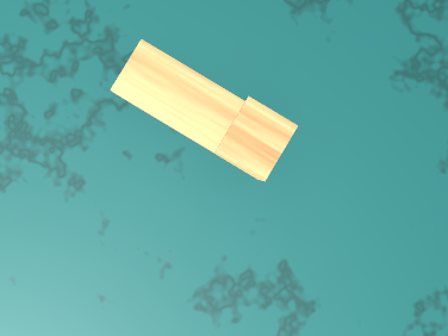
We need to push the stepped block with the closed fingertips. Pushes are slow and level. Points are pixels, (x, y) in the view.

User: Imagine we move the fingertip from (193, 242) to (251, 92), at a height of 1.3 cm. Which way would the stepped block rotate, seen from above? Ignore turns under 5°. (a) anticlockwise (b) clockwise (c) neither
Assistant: a
